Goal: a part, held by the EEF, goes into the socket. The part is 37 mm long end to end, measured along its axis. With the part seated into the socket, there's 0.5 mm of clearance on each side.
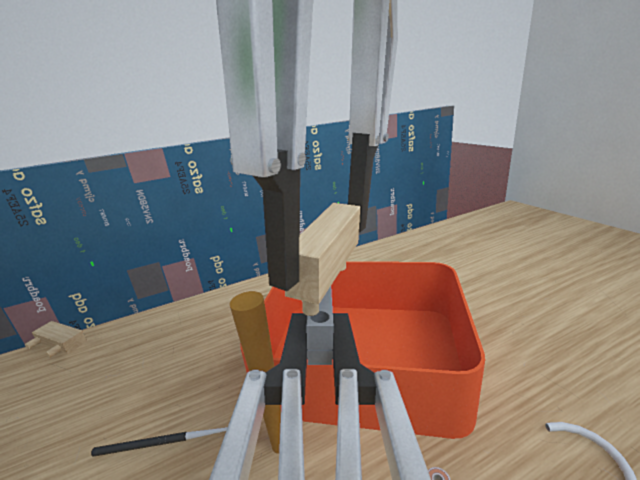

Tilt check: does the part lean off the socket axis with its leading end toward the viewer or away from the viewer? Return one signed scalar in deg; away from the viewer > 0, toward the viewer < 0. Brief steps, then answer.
Leading end at [326, 287]
30 mm back along its center line: [327, 237]
If it were straight, that would be at [326, 236]
The difference has a component of 1.0 px toward the viewer
At about 0.78 px/mm, that's 1.0 / 0.78 = 1.3 mm
Its rear end leans asin(1.3 / 30) = 2° that way, so its leading end points away from the viewer
So: 2
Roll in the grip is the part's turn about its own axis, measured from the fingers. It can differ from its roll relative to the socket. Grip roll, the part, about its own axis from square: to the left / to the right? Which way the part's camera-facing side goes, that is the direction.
Right
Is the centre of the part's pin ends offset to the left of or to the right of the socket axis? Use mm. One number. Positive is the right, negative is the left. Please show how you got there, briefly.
Leading end at [326, 287], socket at [320, 291]
Gap along the axis ≈ 1.2 mm
Pushed straight in, it lands at [326, 289]
Its miss has a component of 6.4 px to the right
Scale that way ≈ 1.86 px/mm
Offset = 6.4 / 1.86 = 3.4 mm
So: 3.4
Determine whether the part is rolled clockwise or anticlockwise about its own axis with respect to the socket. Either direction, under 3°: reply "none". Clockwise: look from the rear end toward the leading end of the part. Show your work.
Across its leading end, its midline runs from [319, 285] to [333, 289]
Matched to the socket, that would run from [319, 287] to [333, 287]
So it's rolled about 21° clockwise
So: Clockwise
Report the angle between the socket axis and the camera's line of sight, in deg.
57°
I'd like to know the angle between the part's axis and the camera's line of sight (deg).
56°
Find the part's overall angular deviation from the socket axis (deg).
3°
